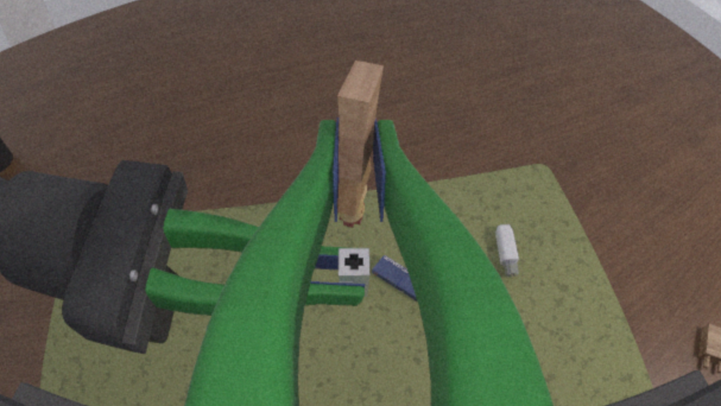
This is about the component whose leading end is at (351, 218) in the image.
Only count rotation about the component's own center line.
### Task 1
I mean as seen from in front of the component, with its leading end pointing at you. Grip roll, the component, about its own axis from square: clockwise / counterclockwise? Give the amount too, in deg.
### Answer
16° counterclockwise

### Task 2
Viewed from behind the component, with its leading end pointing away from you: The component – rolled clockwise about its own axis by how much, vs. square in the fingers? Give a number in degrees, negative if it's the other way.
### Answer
16

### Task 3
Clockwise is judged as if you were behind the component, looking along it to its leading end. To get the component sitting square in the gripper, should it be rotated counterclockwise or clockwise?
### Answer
Counterclockwise
